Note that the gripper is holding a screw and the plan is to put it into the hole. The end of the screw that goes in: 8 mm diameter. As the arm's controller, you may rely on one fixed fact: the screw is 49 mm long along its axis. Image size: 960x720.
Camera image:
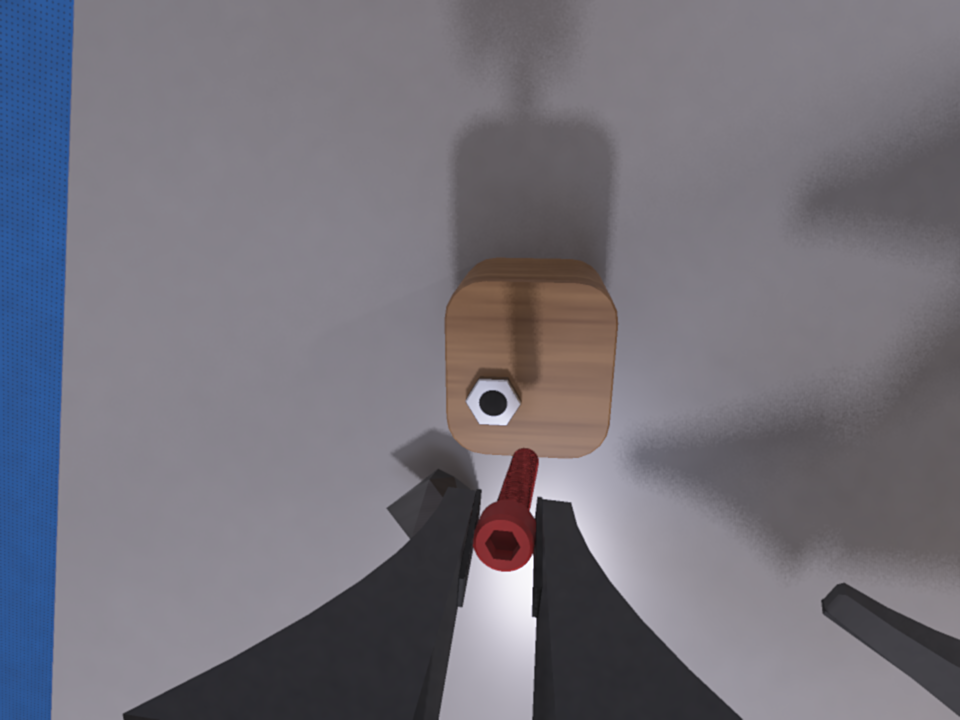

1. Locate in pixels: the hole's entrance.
(493, 403)
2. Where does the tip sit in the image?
(525, 460)
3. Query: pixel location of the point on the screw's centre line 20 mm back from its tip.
(518, 488)
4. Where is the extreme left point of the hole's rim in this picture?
(478, 401)
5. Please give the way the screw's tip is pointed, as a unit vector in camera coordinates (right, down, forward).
[0.17, -0.17, 0.97]
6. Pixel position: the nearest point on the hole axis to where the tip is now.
(488, 423)
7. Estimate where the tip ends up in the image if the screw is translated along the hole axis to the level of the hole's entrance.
(526, 438)
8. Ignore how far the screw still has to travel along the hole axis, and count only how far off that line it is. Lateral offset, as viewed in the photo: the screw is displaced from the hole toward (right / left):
Right
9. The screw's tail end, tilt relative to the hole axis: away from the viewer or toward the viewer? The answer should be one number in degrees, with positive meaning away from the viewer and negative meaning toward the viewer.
-8
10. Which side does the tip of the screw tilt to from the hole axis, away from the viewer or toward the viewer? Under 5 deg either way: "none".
away
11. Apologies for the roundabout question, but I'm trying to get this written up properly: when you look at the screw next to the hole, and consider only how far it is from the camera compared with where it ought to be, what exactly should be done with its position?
Move it closer to the camera
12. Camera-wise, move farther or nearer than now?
Nearer
